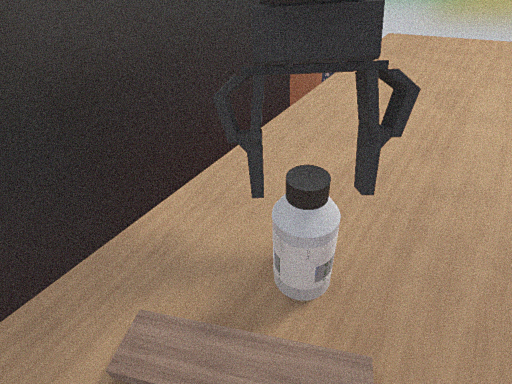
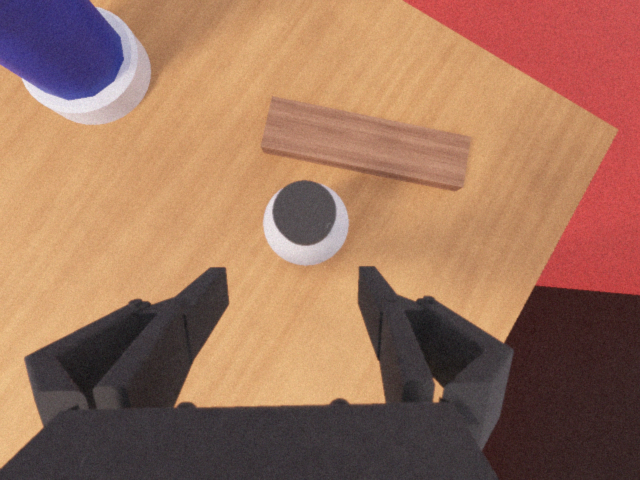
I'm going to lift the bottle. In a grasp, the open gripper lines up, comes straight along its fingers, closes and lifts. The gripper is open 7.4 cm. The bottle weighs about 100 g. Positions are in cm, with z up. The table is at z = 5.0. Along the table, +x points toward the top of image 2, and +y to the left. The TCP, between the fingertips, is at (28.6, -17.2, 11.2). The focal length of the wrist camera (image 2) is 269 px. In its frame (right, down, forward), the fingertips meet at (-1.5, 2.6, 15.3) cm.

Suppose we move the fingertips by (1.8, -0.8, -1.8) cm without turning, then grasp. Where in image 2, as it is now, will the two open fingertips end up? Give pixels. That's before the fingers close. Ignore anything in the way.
(249, 256) and (364, 255)

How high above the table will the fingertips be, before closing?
4.4 cm

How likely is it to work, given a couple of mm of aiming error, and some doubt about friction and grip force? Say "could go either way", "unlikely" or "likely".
likely

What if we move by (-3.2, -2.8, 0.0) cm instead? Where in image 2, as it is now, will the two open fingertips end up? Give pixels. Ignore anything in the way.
(276, 344) and (407, 342)

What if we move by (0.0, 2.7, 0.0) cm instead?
(179, 286) and (310, 285)

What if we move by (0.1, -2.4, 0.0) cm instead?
(271, 283) and (400, 282)

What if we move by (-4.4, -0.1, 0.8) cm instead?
(222, 372) and (363, 369)

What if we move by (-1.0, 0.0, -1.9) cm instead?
(236, 299) and (353, 298)

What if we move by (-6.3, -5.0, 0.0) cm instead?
(315, 402) and (448, 399)

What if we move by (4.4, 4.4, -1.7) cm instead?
(168, 214) and (284, 213)

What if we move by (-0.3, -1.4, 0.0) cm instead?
(252, 291) and (382, 290)
